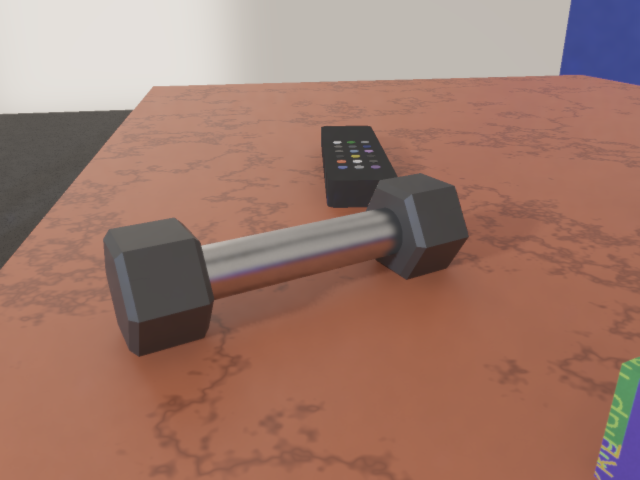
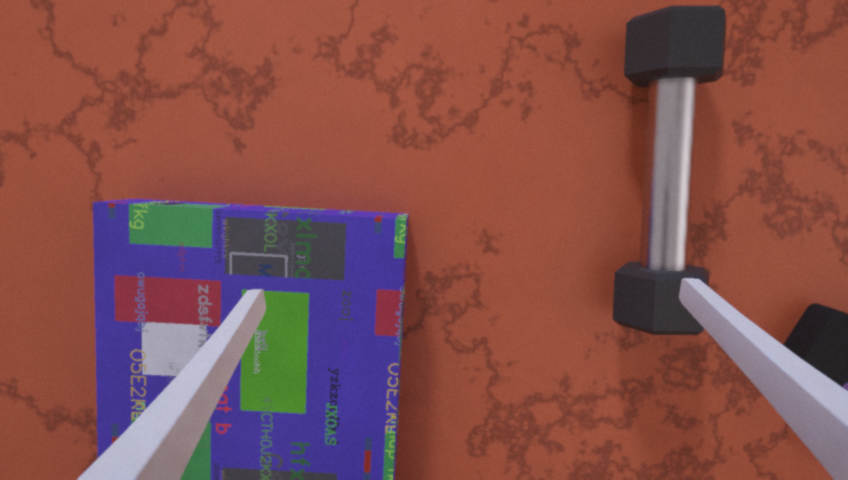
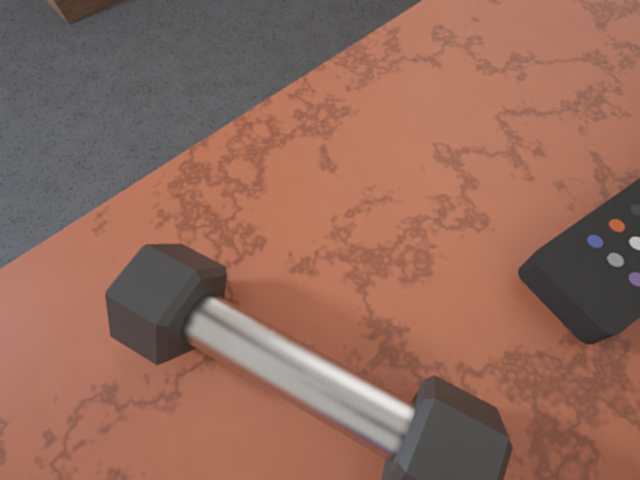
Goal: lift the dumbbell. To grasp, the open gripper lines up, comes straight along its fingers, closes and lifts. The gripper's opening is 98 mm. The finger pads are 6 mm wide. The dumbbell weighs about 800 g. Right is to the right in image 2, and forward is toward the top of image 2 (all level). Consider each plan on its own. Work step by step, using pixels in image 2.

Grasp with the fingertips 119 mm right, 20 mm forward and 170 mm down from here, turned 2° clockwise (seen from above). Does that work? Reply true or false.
Open fingertips: (576, 187) and (757, 190)
Their height above the table: 23 mm
Way in: clear.
The fingers overlap it by 12 mm from their tips.
Width at the pads: 23 mm
Once gripped, the pads press on it about 5° from head-on.
Weight: about 800 g
Center of mass: (667, 176)
The pads can hold that.
Answer: true

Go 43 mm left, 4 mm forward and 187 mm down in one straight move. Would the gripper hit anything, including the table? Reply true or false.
Path of the gripper's tip: (471, 293) to (371, 216)
Height above the table: 193 mm to 6 mm
After 157 mm, a finger hits the box at (285, 230).
Answer: true

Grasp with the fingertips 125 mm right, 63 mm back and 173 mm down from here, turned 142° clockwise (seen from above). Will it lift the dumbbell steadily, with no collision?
Open fingertips: (597, 388) and (737, 282)
Their height above the table: 20 mm
Way in: clear.
The fingers overlap it by 27 mm from their tips.
They only catch its edge, so the first finger pushes it aside.
Answer: No.

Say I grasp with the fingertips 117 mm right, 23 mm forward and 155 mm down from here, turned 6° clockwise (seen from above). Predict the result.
Open fingertips: (580, 176) and (769, 191)
Their height above the table: 38 mm
Way in: clear.
Between the pads: nothing. They close 3 mm short of it.
Answer: The fingers miss it, and close on air.

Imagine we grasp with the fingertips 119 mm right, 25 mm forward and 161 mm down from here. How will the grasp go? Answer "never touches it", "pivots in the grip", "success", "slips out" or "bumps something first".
Open fingertips: (580, 182) and (768, 177)
Their height above the table: 32 mm
Way in: clear.
The fingers overlap it by 3 mm from their tips.
They meet a corner or a slope.
That's too steep for friction to hold.
Answer: slips out

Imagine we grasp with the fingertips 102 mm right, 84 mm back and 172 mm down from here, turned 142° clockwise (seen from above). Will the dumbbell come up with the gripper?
Open fingertips: (555, 424) and (694, 319)
Their height above the table: 22 mm
Way in: a finger hits the dumbbell at (704, 318).
Answer: No

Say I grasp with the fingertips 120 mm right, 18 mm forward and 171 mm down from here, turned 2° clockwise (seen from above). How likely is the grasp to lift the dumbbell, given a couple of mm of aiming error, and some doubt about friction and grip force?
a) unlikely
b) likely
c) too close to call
Open fingertips: (576, 190) and (756, 193)
Their height above the table: 22 mm
Way in: clear.
The fingers overlap it by 14 mm from their tips.
Width at the pads: 23 mm
Once gripped, the pads press on it head-on.
Weight: about 800 g
Center of mass: (667, 176)
The pads can hold that.
Answer: b

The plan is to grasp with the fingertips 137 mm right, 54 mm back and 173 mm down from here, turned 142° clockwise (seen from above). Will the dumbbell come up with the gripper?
Open fingertips: (618, 372) and (759, 265)
Their height above the table: 20 mm
Way in: clear.
The fingers overlap it by 27 mm from their tips.
They meet a corner or a slope.
That's too steep for friction to hold.
Answer: No.
